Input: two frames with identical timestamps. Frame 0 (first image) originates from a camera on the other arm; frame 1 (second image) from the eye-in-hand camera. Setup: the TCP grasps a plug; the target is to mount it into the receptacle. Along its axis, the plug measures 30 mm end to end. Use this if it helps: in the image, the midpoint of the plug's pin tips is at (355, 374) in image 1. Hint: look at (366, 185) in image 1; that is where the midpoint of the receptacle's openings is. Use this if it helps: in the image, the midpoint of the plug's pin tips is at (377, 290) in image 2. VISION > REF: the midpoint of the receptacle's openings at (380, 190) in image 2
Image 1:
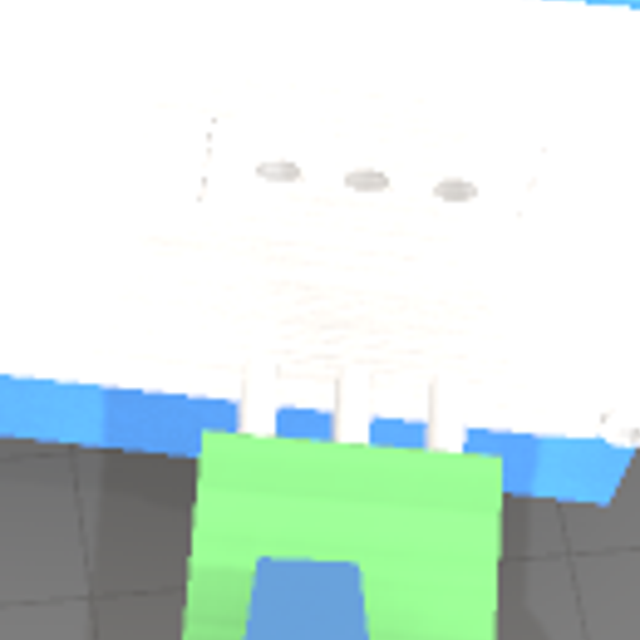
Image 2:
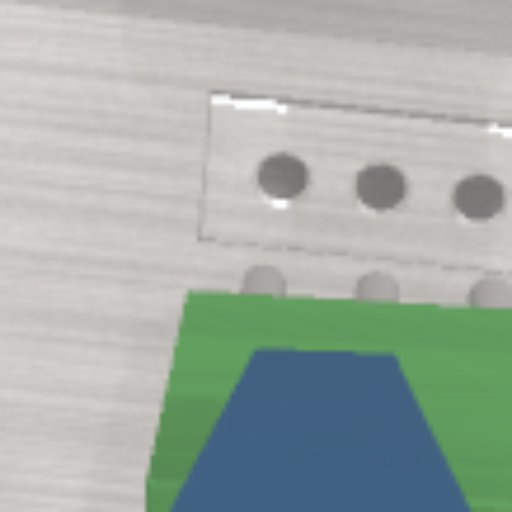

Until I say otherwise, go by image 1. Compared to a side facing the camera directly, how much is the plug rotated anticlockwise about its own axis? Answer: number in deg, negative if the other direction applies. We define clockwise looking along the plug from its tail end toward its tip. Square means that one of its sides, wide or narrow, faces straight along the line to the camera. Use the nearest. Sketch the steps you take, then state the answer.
Across its tip, its midline runs from (245, 365) to (465, 384)
Square to the camera, that would run from (245, 367) to (465, 381)
So it's rolled about 3° clockwise
Answer: -3
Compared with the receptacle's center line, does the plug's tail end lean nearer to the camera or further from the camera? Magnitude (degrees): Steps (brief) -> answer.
If it were straight, the plug would be seen about 61° from end-on
It's seen about 61° from end-on
Its tail end leans 61 - 61 = 0°
Answer: 0 degrees
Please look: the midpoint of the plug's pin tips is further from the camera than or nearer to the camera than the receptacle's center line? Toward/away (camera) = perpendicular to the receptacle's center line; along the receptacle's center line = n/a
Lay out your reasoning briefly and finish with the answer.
Image 1: tip at (355, 374), receptacle at (366, 185)
Image 2: tip at (377, 290), receptacle at (380, 190)
Let g be the gap along the axis, d the offset away from image 1's camera, and s the offset to the right in image 1
s ≈ 0.2 mm
In image 1 it looks 16.1 mm out along the axis: 0.84 g + 0.54 d = 16.1
In image 2 it looks 7.0 mm out along the axis: 0.46 g + 0.89 d - 0.03 s = 7.0
Solving: g = 21.1 mm, d = -3.0 mm
Answer: Nearer
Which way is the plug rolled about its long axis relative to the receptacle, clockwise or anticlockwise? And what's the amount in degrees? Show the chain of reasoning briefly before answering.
Across its tip, its midline runs from (245, 365) to (465, 384)
Matched to the receptacle, that would run from (245, 362) to (464, 386)
So it's rolled about 3° anticlockwise
Answer: 3 degrees anticlockwise
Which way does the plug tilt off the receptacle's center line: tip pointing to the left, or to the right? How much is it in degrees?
0 degrees
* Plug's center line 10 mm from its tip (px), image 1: (347, 478)
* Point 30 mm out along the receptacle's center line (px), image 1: (345, 482)
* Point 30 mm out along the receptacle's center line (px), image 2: (371, 398)
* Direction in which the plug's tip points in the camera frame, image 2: [0.05, -0.37, 0.93]
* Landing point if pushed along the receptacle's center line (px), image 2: (383, 156)
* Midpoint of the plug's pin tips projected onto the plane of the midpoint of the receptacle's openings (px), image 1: (370, 166)
